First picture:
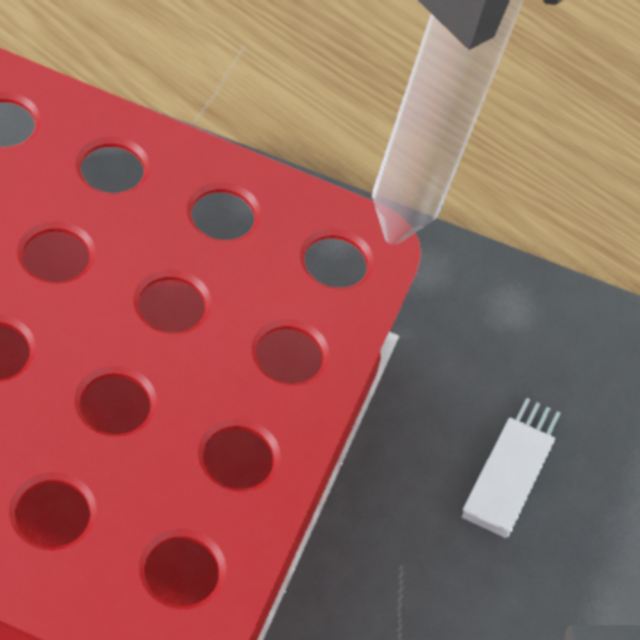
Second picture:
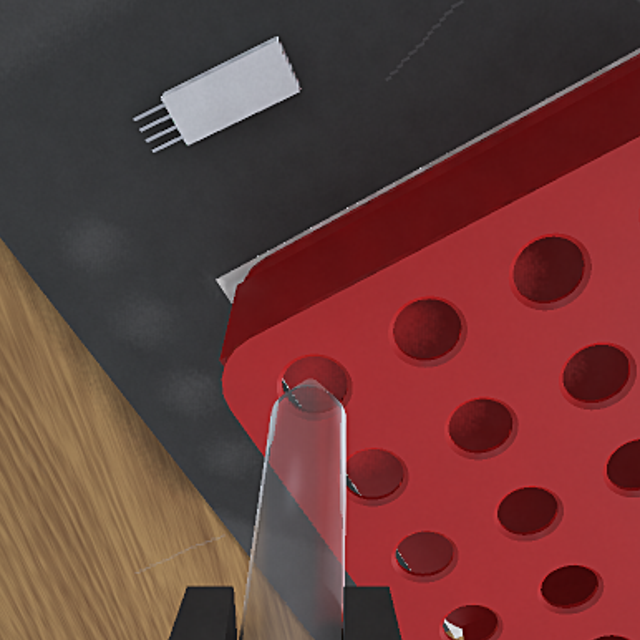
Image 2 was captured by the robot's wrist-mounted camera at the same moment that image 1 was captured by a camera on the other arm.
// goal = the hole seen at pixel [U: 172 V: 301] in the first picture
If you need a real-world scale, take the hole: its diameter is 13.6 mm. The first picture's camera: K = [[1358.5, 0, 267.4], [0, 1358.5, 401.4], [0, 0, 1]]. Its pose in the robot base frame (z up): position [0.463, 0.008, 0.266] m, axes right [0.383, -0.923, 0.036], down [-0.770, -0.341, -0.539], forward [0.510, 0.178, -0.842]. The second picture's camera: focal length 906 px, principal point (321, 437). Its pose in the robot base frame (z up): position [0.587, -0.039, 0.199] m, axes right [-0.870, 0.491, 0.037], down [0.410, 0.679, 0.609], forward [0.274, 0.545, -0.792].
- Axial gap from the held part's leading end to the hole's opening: 19.9 mm
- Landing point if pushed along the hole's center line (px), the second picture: (313, 337)
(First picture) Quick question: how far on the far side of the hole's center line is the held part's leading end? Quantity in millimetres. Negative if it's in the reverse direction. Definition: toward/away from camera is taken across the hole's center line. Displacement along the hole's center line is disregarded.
12.6
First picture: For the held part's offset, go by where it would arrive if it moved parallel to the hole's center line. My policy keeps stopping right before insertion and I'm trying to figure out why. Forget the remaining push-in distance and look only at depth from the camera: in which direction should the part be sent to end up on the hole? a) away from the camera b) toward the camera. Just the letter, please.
b
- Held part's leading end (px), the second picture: (310, 386)
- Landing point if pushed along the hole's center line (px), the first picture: (372, 296)
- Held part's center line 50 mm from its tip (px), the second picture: (297, 568)
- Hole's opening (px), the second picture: (481, 429)
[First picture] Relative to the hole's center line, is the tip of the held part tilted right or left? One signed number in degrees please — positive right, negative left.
-1
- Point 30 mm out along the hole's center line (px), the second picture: (503, 515)
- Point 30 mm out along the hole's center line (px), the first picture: (183, 207)
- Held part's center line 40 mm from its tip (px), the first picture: (445, 92)
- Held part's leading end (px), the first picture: (393, 237)
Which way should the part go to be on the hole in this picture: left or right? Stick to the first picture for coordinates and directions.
left
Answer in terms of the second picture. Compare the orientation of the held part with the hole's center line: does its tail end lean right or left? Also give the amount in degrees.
Left, 1 degree
